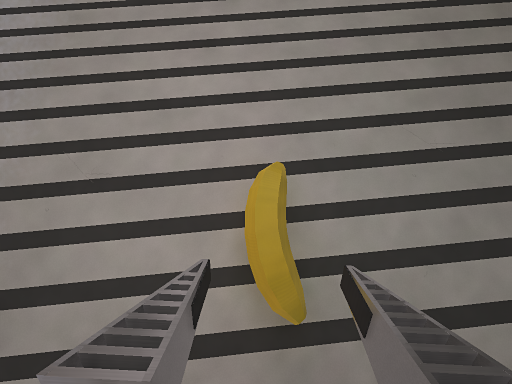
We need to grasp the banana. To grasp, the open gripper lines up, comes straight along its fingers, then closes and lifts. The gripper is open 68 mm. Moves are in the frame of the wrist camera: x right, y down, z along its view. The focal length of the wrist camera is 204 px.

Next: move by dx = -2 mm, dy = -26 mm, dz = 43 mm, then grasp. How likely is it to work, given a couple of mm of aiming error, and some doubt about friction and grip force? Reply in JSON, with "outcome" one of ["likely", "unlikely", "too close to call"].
{"outcome": "too close to call"}

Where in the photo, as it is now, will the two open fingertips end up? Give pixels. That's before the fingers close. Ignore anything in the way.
(221, 212) and (314, 216)

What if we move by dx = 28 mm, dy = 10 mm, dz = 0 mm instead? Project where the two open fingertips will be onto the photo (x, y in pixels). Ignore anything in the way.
(263, 288) and (395, 295)

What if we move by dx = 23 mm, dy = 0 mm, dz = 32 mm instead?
(254, 251) and (356, 256)

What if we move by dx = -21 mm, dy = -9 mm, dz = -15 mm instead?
(156, 262) and (309, 269)

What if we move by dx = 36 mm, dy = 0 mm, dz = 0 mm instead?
(280, 269) and (412, 275)
